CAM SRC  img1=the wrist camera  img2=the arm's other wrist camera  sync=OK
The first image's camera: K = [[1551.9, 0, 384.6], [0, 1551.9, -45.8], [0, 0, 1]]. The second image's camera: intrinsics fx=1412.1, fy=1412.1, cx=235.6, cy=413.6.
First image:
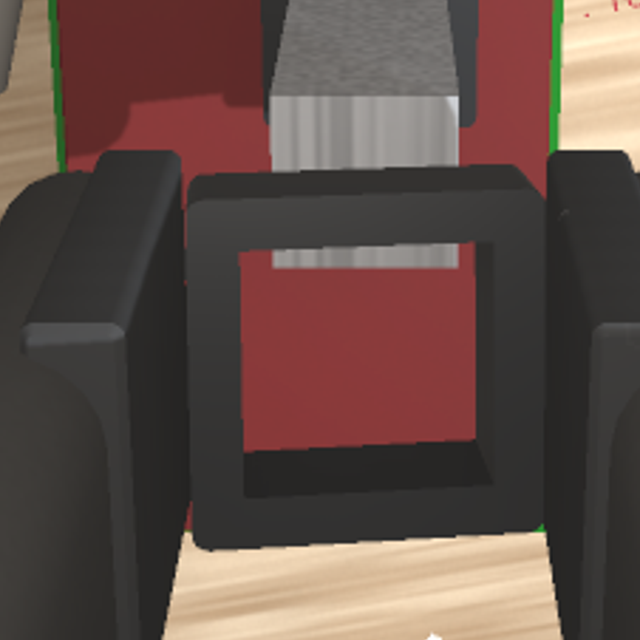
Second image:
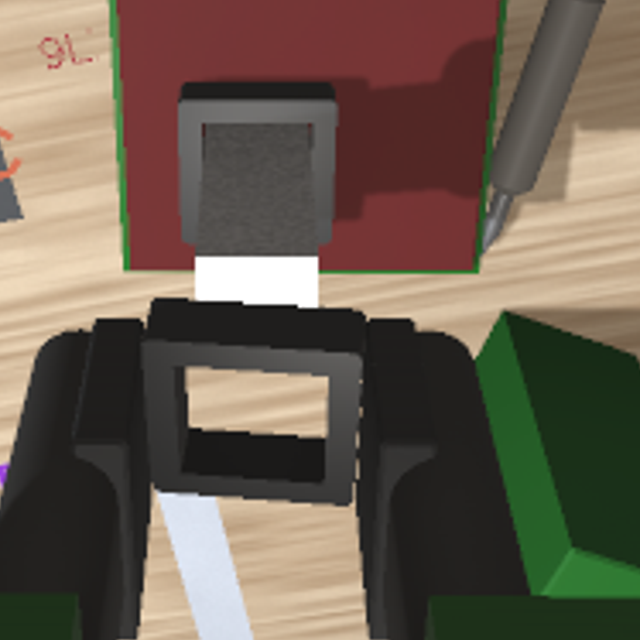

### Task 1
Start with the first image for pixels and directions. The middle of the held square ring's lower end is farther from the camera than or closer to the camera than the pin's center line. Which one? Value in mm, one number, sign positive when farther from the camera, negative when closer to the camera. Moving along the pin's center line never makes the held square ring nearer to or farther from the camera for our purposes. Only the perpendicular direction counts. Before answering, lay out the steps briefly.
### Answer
The first image: leading end at [358, 331], pin at [364, 183]
The second image: leading end at [258, 381], pin at [256, 310]
Let g be the gap along the axis, d the offset away from the first image's camera, and s the offset to the right in the first image
s ≈ -0.1 mm
In the first image it looks 10.6 mm out along the axis: 0.4 g + 0.91 d = 10.6
In the second image it looks 8.2 mm out along the axis: 0.5 g - 0.87 d - 0.03 s = 8.2
Solving: g = 20.8 mm, d = 2.5 mm
Answer: 2.5
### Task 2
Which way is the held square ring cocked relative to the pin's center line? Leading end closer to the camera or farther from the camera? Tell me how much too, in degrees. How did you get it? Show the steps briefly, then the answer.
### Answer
Leading end at [358, 331]
10 mm back along its center line: [372, 382]
If it were straight, that would be at [356, 407]
The difference has a component of 23.8 px closer to the camera
At about 13.44 px/mm, that's 23.8 / 13.44 = 1.8 mm
Its back end leans asin(1.8 / 10) = 10° that way, so its leading end points farther from the camera
Answer: 10° farther
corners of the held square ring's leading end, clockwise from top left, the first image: [186, 173], [523, 162], [523, 483], [194, 501]
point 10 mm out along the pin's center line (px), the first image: [363, 235]
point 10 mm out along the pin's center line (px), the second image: [256, 350]
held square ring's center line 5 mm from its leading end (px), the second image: [253, 410]
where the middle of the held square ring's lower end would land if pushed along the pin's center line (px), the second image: [258, 294]
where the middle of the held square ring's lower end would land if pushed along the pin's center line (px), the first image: [362, 209]
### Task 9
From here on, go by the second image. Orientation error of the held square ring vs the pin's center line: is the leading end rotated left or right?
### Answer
right
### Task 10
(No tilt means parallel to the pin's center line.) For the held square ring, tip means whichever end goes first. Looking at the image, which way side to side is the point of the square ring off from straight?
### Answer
Right
